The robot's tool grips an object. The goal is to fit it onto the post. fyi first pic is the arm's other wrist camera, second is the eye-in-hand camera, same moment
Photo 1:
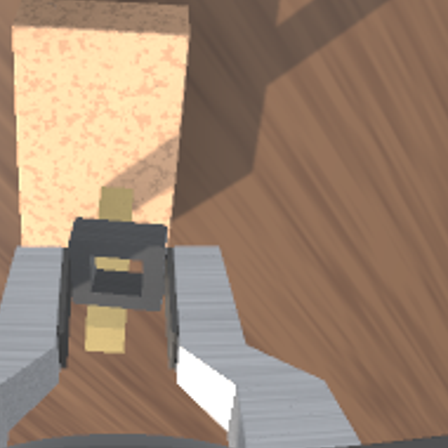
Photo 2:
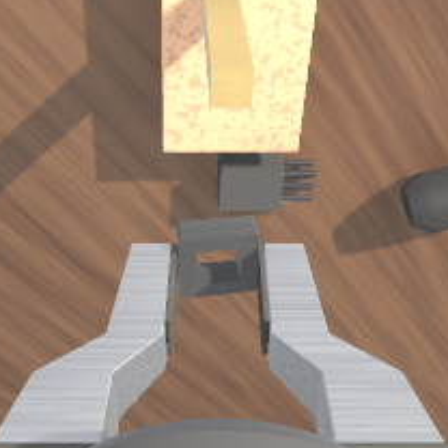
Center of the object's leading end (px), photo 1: (120, 253)
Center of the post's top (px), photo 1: (104, 340)
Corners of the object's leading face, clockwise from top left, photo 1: (74, 215), (167, 223), (164, 288), (77, 280)
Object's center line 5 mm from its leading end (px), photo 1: (117, 273)
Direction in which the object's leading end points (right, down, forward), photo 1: [0.13, -0.51, 0.85]
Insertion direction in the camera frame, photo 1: [0.05, -0.51, 0.86]
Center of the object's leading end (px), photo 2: (215, 246)
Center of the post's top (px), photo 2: (231, 89)
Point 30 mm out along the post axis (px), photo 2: (245, 189)
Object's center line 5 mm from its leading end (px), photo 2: (218, 263)
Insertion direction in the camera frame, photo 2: [-0.05, -0.52, 0.86]
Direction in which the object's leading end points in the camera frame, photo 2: [-0.13, -0.51, 0.85]
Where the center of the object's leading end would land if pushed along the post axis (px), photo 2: (213, 222)
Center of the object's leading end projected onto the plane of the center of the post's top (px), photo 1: (122, 225)
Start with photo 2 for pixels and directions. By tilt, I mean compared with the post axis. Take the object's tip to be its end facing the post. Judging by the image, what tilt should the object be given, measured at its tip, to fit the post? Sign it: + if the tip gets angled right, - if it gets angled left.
5°
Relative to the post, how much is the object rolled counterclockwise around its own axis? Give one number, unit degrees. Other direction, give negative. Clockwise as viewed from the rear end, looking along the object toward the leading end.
2
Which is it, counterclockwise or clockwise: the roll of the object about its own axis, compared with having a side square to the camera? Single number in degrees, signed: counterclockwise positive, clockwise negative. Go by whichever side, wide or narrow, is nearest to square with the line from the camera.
-7
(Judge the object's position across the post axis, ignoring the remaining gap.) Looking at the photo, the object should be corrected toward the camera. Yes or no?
Yes
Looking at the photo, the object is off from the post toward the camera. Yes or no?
No
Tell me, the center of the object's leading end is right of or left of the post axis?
Left
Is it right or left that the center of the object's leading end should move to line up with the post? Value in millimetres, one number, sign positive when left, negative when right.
-6.4
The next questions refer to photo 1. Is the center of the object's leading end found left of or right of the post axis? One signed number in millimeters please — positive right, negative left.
1.7
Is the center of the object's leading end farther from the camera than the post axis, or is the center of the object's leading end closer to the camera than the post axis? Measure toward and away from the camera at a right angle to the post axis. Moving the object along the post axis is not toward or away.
Closer
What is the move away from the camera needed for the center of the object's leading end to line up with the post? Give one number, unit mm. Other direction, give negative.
34.0
